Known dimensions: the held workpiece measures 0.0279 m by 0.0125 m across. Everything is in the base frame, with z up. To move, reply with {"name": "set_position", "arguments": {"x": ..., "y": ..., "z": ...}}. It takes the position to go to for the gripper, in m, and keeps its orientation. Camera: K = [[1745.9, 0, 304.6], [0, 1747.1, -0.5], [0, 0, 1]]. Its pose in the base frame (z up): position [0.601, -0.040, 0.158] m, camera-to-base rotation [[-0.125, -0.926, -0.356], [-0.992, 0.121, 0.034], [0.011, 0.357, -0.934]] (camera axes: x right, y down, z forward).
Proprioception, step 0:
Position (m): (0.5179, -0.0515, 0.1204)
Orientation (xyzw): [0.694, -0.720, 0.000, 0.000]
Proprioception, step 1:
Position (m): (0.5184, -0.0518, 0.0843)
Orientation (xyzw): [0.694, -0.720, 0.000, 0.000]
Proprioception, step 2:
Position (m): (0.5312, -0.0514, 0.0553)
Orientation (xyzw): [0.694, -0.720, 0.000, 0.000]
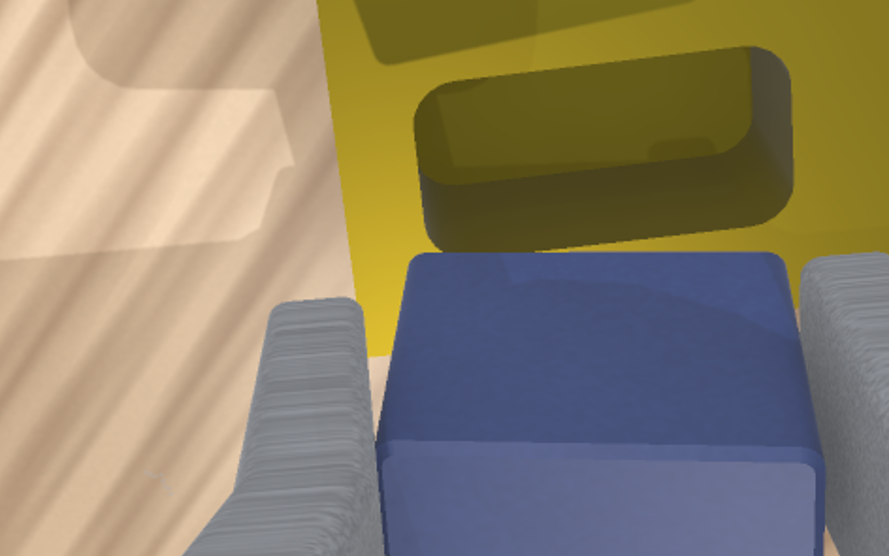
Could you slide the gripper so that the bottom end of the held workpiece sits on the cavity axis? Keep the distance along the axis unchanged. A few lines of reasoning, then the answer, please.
Now at (0.5312, -0.0514, 0.0553)
Move by (0.0013, -0.0050, 0.0000)
x: 0.5312 + 0.0013 = 0.5325
y: -0.0514 - 0.0050 = -0.0564
z: 0.0553 + 0.0000 = 0.0553
Answer: {"name": "set_position", "arguments": {"x": 0.5325, "y": -0.0564, "z": 0.0553}}
